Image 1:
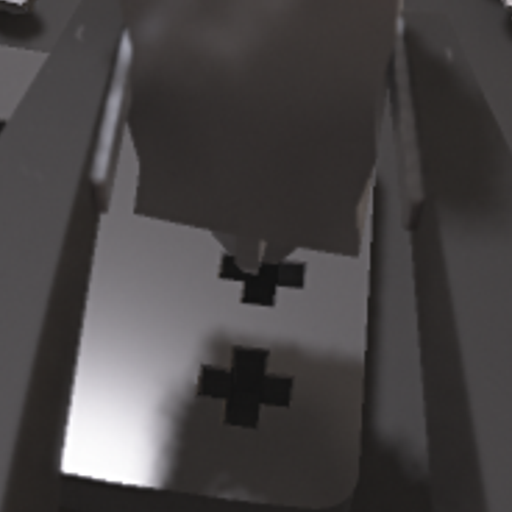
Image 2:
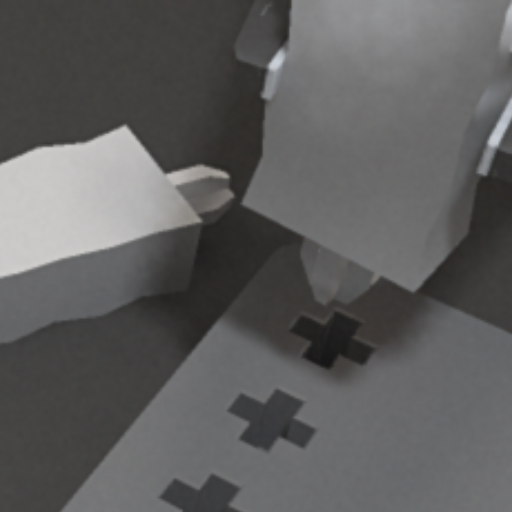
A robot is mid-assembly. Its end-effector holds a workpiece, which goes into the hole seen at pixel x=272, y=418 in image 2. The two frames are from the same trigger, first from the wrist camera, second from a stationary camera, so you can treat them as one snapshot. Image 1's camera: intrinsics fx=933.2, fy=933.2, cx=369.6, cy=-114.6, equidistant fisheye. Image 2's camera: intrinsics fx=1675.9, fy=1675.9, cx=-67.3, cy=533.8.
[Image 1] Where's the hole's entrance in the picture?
(262, 270)

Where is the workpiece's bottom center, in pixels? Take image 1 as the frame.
(254, 255)

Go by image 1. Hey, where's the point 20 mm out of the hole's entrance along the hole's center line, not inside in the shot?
(267, 183)

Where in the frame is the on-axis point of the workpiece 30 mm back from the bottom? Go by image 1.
(263, 85)

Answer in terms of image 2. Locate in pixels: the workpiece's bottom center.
(331, 292)

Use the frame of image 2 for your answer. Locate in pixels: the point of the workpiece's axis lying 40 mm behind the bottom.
(407, 45)

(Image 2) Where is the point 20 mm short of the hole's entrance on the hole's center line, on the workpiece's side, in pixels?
(302, 316)

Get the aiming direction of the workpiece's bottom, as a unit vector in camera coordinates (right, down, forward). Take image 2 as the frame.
[-0.04, 0.62, 0.78]

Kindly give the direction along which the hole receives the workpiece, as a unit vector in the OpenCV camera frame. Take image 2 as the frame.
[-0.04, 0.62, 0.78]

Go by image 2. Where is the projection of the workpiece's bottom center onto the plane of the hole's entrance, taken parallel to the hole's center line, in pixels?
(304, 378)

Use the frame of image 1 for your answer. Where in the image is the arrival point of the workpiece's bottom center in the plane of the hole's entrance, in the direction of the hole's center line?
(252, 325)

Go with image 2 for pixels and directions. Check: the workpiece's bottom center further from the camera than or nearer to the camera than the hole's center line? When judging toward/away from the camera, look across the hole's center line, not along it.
Further

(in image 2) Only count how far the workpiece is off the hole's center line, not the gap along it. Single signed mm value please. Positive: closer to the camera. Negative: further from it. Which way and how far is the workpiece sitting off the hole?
-9.6

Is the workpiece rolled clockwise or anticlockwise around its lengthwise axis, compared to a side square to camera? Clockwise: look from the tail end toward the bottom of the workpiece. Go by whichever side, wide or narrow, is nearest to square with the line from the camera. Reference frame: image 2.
Clockwise

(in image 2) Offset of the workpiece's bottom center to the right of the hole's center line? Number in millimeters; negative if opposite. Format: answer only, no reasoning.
2.8

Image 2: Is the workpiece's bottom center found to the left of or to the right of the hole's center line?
Right

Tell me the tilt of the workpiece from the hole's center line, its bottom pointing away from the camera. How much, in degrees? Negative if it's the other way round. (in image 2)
0

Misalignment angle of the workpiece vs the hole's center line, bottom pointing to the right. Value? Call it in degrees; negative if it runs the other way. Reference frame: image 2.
0

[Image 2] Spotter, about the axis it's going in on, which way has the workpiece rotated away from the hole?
Clockwise

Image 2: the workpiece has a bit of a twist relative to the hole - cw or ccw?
cw

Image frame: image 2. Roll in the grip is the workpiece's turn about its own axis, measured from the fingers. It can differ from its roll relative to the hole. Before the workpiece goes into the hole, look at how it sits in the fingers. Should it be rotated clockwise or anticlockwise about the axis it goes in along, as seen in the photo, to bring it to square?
It should be rotated anticlockwise.

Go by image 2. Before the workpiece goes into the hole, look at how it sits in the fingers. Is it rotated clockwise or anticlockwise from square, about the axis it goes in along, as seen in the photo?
It's rotated clockwise from square.
